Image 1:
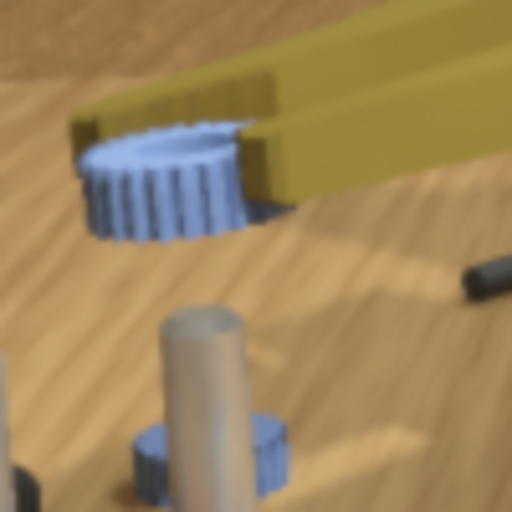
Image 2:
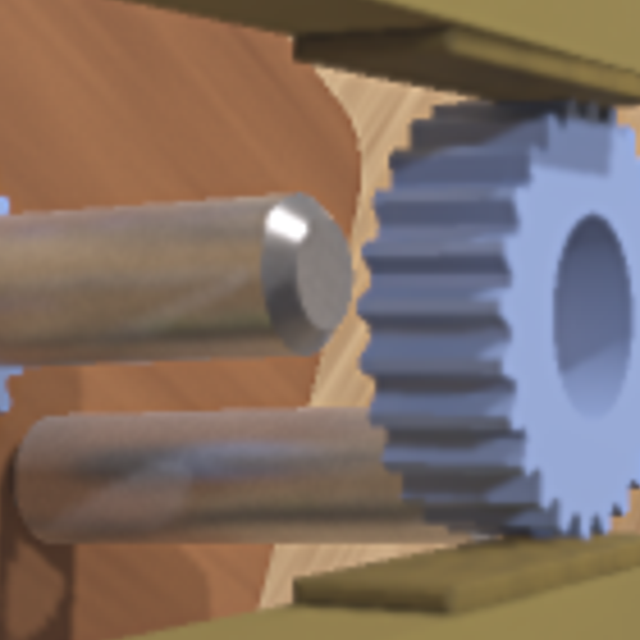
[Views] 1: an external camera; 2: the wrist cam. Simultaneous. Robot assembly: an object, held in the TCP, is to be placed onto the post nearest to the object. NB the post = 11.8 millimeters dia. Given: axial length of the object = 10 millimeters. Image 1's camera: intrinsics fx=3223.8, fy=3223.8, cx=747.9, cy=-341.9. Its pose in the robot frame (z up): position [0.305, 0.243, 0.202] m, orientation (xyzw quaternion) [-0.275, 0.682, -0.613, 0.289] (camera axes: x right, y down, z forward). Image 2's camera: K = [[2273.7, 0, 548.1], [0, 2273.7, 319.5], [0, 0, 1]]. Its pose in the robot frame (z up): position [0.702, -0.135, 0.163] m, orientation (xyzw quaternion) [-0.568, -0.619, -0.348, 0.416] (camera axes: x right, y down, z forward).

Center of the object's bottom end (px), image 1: (194, 215)
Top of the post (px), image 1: (200, 312)
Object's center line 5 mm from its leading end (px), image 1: (190, 180)
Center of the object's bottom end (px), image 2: (460, 317)
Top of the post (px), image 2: (325, 273)
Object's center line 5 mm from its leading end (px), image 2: (526, 317)
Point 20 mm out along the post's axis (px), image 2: (579, 258)
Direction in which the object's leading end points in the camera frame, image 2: [-0.91, 0.00, 0.41]
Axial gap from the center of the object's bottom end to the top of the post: 12.3 mm
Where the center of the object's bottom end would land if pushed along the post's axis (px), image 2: (305, 324)
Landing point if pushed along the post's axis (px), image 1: (200, 302)
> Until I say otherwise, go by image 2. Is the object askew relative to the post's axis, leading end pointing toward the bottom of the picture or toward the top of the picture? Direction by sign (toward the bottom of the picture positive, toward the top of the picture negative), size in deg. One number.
-2
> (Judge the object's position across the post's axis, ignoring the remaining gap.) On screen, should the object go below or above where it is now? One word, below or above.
above
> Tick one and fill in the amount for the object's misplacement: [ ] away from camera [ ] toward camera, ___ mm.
Toward camera, 3.3 mm
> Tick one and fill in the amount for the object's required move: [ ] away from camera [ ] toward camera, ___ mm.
Away from camera, 3.3 mm
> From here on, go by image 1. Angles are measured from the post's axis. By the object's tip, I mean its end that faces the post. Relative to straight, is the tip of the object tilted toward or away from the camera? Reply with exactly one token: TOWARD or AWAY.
TOWARD
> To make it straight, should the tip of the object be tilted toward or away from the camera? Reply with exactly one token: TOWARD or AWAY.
AWAY
